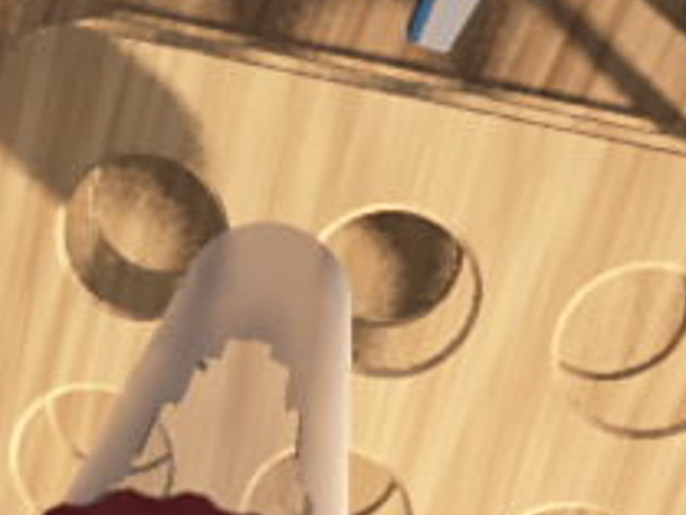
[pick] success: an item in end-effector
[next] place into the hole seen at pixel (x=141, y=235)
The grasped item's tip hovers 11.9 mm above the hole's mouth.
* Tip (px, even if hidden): [265, 303]
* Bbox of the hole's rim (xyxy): [61, 155, 222, 314]
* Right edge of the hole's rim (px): [222, 238]
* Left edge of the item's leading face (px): [190, 300]
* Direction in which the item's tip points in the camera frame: [0.21, -0.27, 0.94]
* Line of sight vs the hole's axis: 12 deg
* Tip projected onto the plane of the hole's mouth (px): [269, 286]
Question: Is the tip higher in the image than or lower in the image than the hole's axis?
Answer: Lower
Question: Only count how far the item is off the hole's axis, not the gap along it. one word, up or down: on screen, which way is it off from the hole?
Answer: down
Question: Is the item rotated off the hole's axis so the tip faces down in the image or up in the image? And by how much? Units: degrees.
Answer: 0 deg
